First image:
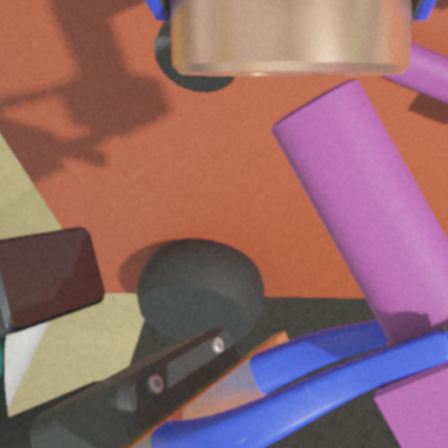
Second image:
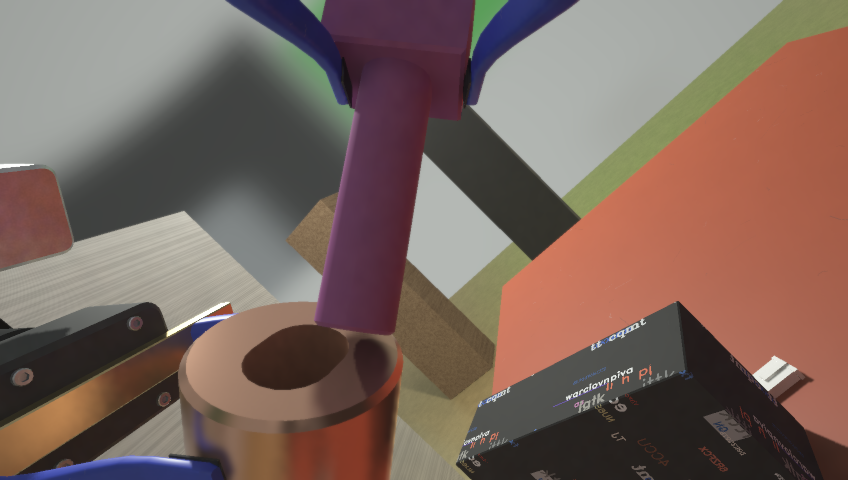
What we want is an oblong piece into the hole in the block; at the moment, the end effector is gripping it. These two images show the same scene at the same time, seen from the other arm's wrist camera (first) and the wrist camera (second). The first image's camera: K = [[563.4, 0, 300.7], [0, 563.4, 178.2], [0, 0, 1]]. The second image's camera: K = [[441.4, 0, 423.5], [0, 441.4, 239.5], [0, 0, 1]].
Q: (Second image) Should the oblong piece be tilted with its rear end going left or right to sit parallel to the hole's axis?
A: Left
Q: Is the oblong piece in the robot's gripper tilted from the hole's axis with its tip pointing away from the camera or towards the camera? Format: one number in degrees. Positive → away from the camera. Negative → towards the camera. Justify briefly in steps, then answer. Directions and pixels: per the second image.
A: If it were straight, the oblong piece would be seen about 58° from end-on
It's seen about 88° from end-on
Its rear end leans 88 - 58 = 30° away from the camera, so its tip points towards the camera
So: -30
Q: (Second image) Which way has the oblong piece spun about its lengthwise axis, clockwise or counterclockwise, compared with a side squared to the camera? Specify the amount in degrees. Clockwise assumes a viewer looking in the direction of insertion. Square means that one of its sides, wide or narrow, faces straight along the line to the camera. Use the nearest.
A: Clockwise, 11°
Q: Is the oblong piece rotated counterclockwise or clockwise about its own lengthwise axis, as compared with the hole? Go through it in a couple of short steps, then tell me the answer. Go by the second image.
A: Across its tip, its midline runs from [322, 325] to [388, 335]
Matched to the hole, that would run from [325, 325] to [386, 335]
So it's rolled about 14° counterclockwise
So: Counterclockwise
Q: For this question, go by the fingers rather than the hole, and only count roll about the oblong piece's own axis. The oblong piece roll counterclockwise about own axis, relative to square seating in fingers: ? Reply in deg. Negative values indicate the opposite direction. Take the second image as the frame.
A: -3
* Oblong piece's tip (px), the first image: [312, 103]
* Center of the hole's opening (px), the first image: [284, 74]
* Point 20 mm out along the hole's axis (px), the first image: [284, 162]
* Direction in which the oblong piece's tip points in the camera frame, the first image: [-0.49, -0.87, -0.01]
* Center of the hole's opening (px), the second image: [298, 353]
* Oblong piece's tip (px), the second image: [355, 330]
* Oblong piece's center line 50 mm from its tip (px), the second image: [389, 137]
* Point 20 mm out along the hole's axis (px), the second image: [299, 277]
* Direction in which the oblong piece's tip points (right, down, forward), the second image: [-0.15, 0.97, -0.19]
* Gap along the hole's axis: 6.6 mm
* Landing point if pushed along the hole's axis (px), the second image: [353, 353]
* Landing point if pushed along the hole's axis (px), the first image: [312, 75]
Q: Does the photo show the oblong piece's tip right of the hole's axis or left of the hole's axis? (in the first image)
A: Right
